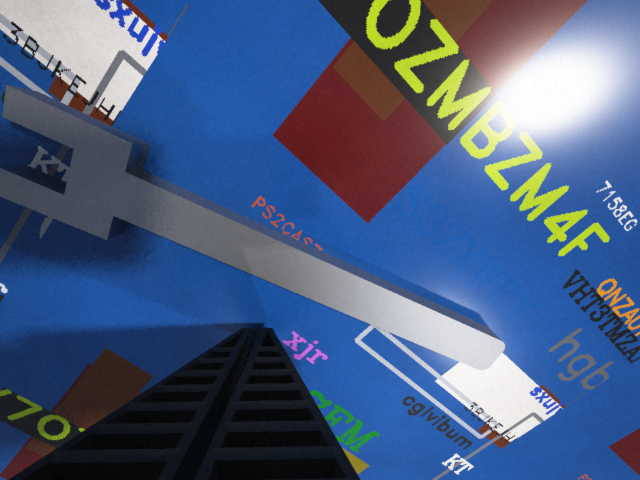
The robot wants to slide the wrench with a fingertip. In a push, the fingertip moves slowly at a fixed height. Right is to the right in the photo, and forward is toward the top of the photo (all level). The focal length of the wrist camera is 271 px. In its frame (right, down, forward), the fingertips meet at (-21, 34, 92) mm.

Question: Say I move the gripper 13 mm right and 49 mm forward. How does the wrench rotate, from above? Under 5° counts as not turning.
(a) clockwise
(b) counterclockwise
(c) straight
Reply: b

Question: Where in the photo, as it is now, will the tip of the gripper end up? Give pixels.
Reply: (290, 194)

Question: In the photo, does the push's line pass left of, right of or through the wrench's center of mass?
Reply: Right of it

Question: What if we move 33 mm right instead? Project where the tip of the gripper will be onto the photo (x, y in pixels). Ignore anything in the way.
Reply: (355, 338)

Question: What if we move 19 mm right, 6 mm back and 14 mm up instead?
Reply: (315, 385)

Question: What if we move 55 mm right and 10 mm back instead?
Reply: (415, 361)

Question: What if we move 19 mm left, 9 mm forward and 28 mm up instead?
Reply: (148, 386)
